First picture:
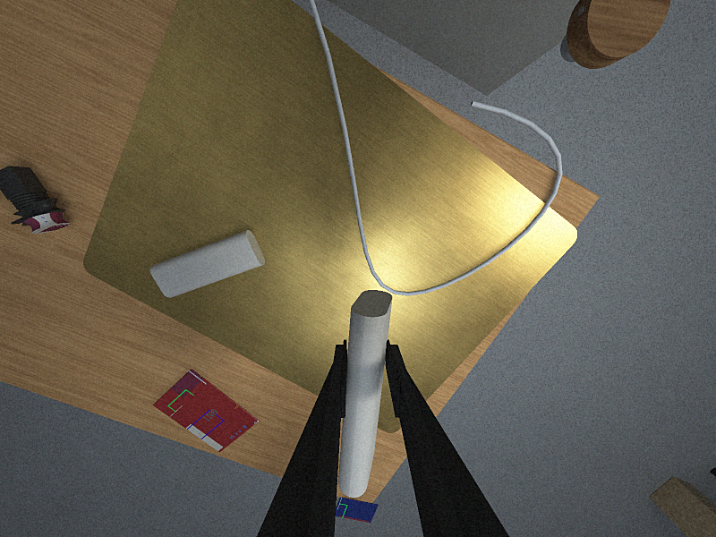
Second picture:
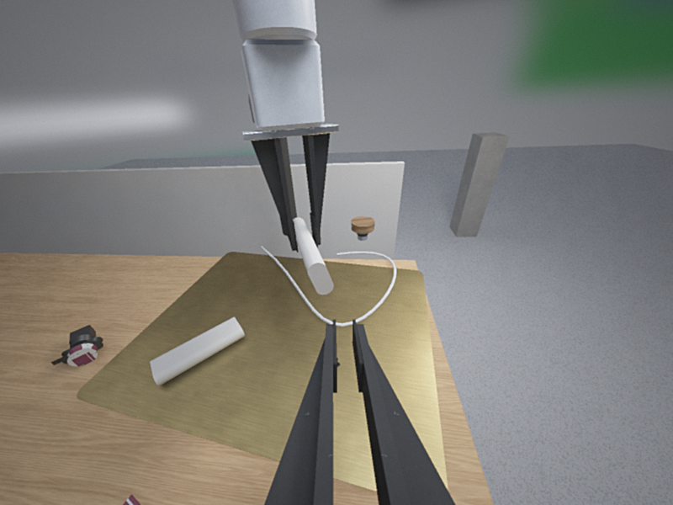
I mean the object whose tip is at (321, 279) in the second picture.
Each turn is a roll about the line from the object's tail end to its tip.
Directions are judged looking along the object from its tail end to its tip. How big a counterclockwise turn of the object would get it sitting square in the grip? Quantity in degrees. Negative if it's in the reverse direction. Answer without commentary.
+15.3
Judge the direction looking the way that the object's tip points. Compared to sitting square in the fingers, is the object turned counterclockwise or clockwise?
clockwise
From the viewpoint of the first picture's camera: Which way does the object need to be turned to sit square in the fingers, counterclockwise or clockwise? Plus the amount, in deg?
15.3° counterclockwise
